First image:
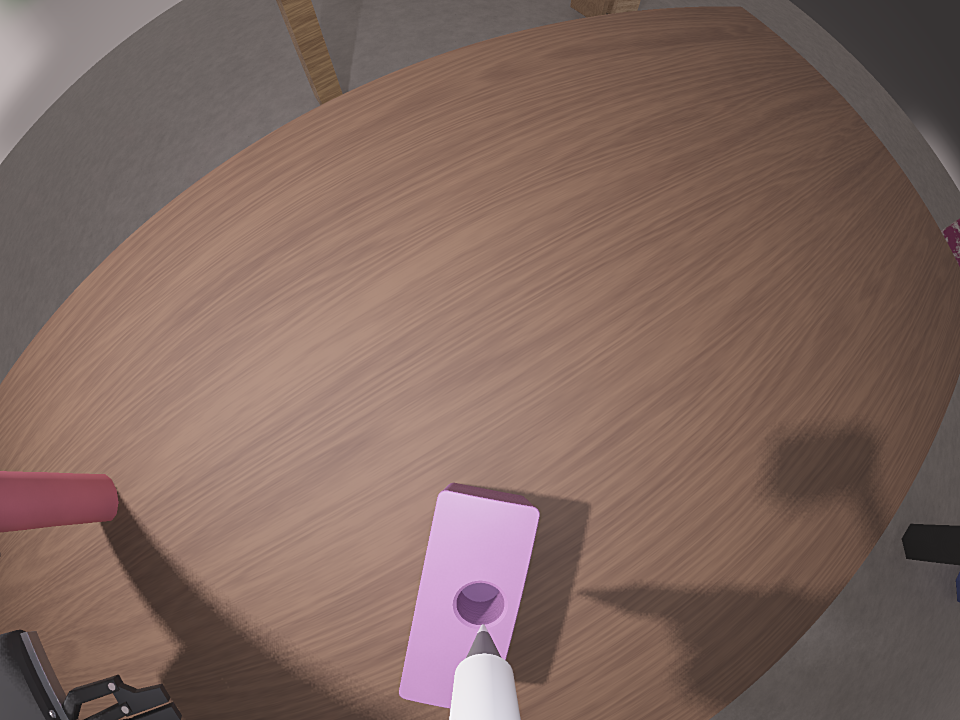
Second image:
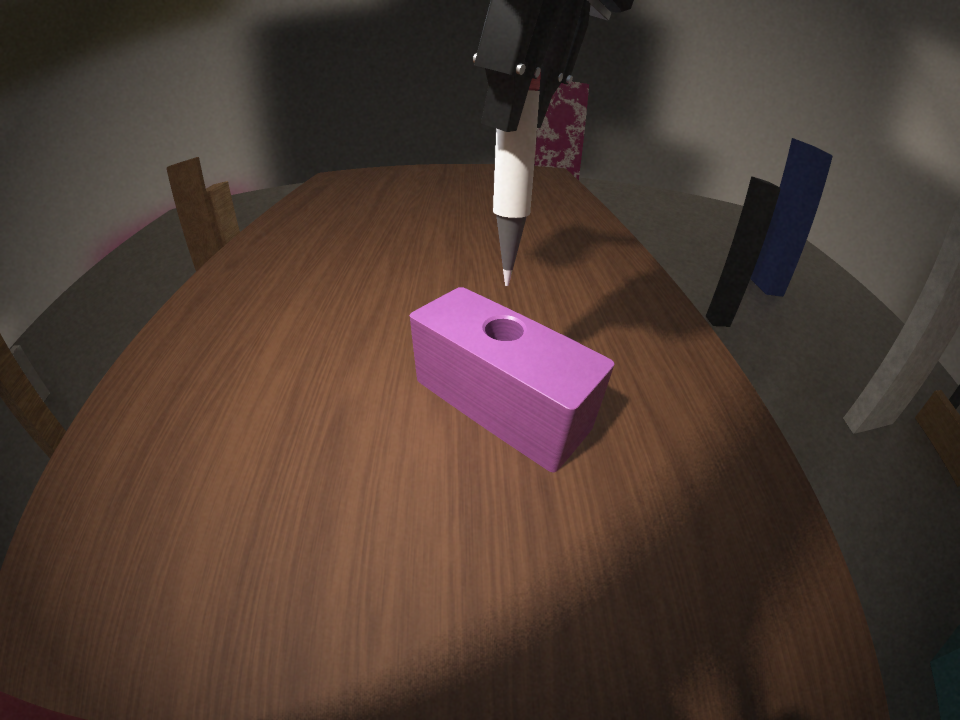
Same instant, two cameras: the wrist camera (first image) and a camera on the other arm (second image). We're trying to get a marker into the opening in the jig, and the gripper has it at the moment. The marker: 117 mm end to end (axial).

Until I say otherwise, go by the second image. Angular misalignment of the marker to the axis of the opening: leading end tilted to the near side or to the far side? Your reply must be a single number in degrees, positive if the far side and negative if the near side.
0
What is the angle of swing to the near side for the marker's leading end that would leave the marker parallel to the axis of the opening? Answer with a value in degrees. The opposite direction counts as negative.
0
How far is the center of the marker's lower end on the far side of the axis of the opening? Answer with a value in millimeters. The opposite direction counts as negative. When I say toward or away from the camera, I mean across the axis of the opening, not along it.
1.4
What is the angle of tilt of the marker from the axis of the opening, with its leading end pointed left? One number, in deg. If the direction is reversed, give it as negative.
0
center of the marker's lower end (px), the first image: [483, 626]
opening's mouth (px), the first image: [480, 605]
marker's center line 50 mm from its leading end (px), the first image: [484, 687]
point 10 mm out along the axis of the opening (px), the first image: [480, 613]
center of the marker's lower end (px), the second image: [506, 285]
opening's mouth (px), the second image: [504, 327]
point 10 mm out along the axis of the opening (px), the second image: [505, 313]
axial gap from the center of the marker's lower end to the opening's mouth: 27.9 mm
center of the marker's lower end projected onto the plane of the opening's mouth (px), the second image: [503, 326]
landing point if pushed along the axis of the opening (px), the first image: [482, 603]
